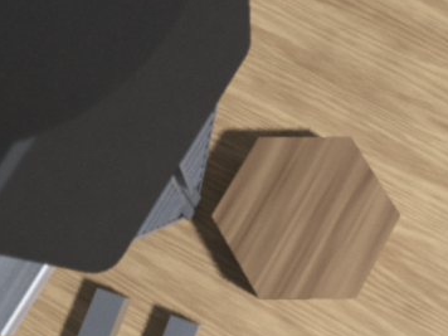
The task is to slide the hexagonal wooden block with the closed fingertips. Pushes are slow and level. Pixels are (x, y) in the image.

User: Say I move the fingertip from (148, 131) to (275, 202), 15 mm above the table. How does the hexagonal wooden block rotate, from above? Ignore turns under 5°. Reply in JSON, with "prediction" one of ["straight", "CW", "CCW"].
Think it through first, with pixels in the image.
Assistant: In the image, it goes mostly right.
The center of mass is at (304, 220).
The push's line passes through the center of mass.
Pushing right, through the center of mass, slides it with almost no turn.
Answer: {"prediction": "straight"}
